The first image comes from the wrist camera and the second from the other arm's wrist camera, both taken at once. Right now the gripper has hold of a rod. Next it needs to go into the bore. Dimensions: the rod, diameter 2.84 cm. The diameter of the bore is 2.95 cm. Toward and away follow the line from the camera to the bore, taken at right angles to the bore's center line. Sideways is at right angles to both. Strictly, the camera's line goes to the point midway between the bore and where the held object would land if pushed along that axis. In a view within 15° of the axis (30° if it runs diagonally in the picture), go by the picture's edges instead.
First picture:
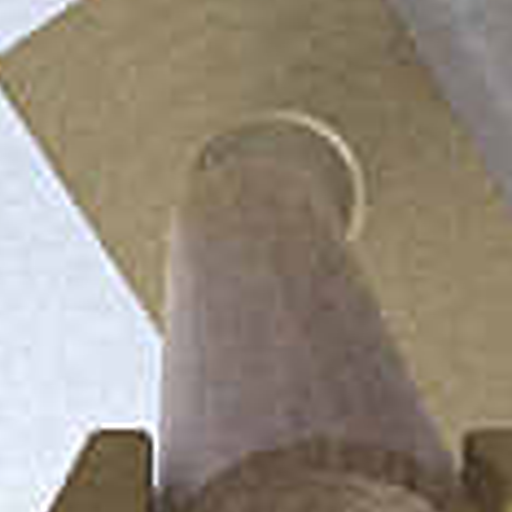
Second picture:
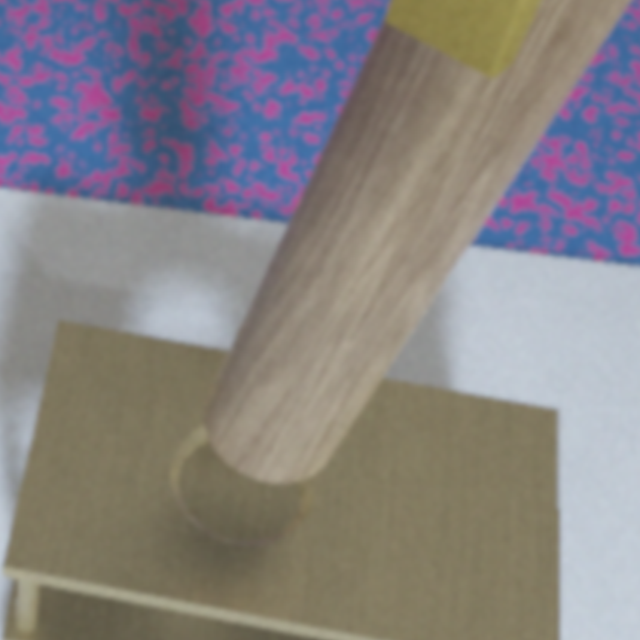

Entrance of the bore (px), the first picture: [275, 201]
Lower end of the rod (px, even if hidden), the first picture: [252, 236]
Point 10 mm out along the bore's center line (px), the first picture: [271, 210]
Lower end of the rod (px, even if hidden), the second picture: [265, 430]
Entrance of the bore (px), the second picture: [242, 480]
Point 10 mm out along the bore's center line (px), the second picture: [250, 459]
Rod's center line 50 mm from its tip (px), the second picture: [351, 276]
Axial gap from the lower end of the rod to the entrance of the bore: 27.2 mm
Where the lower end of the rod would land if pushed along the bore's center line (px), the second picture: [242, 489]
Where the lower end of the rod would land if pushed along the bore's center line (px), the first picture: [265, 209]

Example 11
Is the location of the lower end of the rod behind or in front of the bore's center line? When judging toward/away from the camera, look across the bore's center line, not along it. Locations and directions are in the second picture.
In front

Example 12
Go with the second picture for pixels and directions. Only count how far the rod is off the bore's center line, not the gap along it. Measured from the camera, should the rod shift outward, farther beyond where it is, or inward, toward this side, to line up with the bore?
Outward

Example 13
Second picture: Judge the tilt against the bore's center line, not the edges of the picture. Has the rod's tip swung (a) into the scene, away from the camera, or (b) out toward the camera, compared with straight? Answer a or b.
b

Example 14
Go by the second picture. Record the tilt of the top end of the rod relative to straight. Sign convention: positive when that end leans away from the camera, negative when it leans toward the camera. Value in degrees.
6.1°

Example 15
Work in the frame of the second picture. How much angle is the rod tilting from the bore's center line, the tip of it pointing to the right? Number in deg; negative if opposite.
-5.0
